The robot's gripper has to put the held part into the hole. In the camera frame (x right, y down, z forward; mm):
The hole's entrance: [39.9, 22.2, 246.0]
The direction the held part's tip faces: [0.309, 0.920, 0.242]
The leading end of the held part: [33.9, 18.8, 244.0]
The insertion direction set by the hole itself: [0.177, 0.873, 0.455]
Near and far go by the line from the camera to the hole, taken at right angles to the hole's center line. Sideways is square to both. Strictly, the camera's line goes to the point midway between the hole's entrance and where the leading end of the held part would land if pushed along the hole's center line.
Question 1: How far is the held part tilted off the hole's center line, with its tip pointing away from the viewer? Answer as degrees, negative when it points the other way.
-12
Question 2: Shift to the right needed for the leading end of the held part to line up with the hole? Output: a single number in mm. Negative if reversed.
5.2
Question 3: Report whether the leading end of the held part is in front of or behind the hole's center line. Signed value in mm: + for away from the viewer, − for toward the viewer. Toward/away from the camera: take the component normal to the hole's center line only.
-0.5
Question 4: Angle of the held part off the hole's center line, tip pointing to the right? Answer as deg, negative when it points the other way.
9
